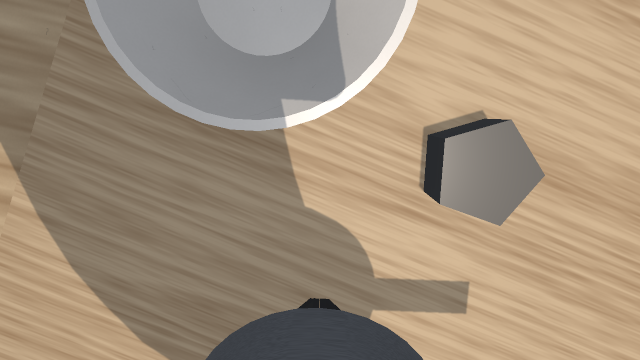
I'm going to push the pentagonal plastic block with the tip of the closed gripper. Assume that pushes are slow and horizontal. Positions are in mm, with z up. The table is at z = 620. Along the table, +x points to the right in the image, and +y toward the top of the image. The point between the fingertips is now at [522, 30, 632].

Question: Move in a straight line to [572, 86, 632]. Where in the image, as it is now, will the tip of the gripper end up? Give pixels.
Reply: [450, 167]

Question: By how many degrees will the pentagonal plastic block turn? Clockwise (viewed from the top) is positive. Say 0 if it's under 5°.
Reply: 11
